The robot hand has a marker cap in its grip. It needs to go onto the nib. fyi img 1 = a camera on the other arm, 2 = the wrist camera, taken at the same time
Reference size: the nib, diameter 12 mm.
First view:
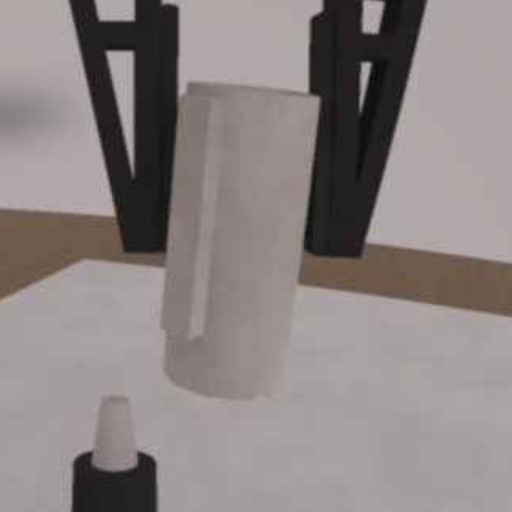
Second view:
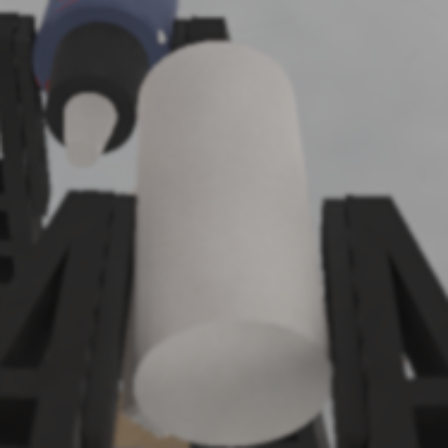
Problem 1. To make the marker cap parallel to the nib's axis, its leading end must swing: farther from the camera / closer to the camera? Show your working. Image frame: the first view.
If it were straight, the marker cap would be seen about 75° from end-on
It's seen about 68° from end-on
Its rear end leans 75 - 68 = 7° closer to the camera, so its leading end points farther from the camera
Answer: Closer
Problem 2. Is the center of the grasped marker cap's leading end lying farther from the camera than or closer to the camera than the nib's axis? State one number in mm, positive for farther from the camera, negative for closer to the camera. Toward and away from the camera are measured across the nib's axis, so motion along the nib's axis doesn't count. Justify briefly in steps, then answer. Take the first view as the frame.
The first view: leading end at [222, 374], nib at [114, 399]
The second view: leading end at [216, 104], nib at [81, 154]
Let g be the gap along the axis, d the offset away from the first view's camera, and s the offset to the right in the first view
s ≈ 14.0 mm
In the first view it looks 3.5 mm out along the axis: 0.96 g + 0.29 d - 0.02 s = 3.5
In the second view it looks -8.1 mm out along the axis: 0.53 g - 0.84 d - 0.12 s = -8.1
Solving: g = 1.4 mm, d = 8.5 mm
Answer: +8.5
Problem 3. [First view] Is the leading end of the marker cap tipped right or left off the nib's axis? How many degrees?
4° left
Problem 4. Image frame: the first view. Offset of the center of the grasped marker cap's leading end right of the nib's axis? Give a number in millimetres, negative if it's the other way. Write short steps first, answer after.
Leading end at [222, 374], nib at [114, 399]
Gap along the axis ≈ 1.4 mm
Pushed straight on, it lands at [222, 384]
Its miss has a component of 107.2 px right
Scale that way ≈ 7.65 px/mm
Offset = 107.2 / 7.65 = 14.0 mm
Answer: +14.0
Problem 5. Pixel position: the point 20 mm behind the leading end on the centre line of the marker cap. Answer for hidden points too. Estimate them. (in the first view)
[239, 230]
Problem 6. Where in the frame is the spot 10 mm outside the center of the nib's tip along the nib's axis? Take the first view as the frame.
[115, 322]
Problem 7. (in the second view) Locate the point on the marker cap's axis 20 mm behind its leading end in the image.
[224, 235]
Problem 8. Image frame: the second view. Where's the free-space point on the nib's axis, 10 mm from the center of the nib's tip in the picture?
[71, 205]
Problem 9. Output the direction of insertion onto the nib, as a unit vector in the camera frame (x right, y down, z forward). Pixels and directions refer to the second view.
[0.02, -0.43, 0.90]
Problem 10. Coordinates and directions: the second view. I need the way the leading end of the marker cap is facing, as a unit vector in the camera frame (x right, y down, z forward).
[-0.03, -0.56, 0.83]
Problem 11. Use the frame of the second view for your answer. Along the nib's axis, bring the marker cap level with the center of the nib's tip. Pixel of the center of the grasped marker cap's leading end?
[216, 97]
